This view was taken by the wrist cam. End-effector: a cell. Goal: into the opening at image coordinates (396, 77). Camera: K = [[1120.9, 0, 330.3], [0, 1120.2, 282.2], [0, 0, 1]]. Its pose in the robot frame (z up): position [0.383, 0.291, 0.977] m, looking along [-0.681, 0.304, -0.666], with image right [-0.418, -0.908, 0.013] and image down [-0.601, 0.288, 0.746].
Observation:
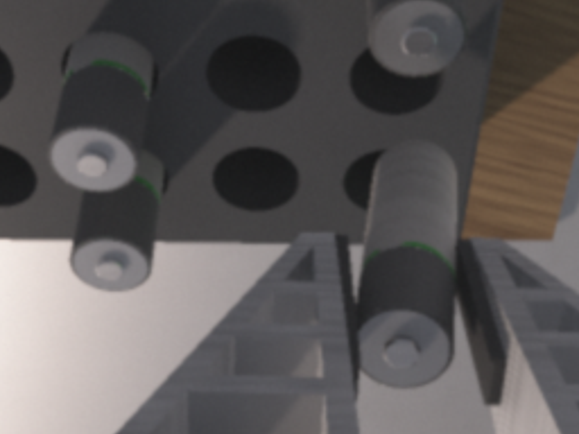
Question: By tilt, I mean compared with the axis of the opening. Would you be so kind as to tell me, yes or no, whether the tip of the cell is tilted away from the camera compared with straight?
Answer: Yes
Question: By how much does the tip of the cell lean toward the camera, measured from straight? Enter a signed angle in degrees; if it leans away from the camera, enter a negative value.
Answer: -15°
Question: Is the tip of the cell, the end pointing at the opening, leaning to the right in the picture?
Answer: Yes
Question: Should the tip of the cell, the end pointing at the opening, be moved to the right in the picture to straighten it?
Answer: No
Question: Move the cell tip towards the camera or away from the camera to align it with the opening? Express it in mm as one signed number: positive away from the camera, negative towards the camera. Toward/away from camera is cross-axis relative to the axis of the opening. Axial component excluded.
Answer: -12
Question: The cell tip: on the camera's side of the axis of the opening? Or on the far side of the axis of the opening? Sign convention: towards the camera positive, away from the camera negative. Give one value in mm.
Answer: -12
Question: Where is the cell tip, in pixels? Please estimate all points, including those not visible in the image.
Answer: (415, 176)
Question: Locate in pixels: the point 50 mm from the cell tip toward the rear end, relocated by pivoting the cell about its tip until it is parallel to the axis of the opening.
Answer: (437, 414)
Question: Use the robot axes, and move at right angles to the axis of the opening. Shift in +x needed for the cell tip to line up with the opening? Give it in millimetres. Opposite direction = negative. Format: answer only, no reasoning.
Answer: +12
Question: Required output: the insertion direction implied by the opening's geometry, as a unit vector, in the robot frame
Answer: [0.00, 0.00, -1.00]
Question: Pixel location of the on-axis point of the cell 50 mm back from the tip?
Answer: (402, 349)
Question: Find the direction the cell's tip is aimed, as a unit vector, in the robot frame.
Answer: [-0.28, 0.00, -0.96]
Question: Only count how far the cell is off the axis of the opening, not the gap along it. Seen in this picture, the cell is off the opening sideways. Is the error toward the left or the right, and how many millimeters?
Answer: Toward the right, 2 mm
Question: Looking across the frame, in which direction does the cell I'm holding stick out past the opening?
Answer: To the right.
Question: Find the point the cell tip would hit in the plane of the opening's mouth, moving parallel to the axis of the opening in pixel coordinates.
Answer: (410, 127)
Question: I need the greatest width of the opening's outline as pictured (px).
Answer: 96 px
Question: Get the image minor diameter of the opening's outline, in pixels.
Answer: 76 px
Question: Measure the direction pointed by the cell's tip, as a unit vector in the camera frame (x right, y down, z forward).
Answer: [0.10, -0.55, 0.83]
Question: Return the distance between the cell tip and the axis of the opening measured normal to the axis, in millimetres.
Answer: 12 mm
